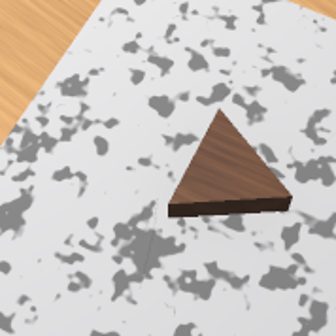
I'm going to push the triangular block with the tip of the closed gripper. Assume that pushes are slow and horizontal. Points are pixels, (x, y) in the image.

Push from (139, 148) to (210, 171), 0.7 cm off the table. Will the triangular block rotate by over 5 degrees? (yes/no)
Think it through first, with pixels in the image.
In the image, it goes mostly right.
The center of mass is at (225, 176).
The push's line passes through the center of mass.
Pushing right, through the center of mass, slides it with almost no turn.
Answer: no
